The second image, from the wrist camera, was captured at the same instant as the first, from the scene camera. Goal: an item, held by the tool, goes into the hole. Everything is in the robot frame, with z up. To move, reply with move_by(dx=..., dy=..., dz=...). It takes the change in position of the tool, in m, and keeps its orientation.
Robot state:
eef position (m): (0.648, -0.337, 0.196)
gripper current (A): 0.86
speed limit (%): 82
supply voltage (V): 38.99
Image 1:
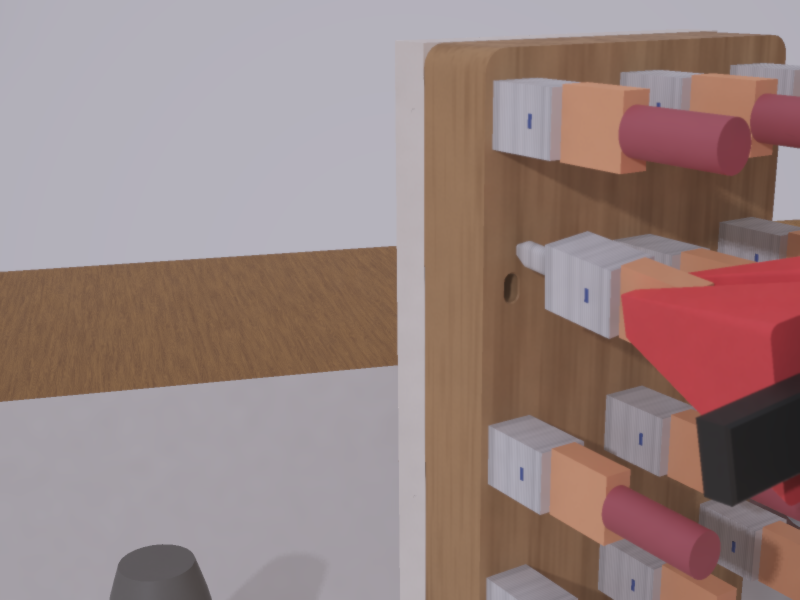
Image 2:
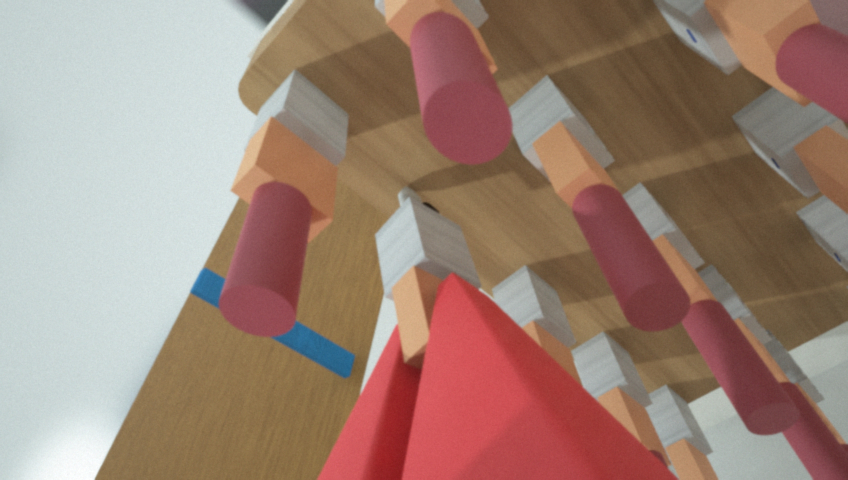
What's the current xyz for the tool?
(0.648, -0.337, 0.196)
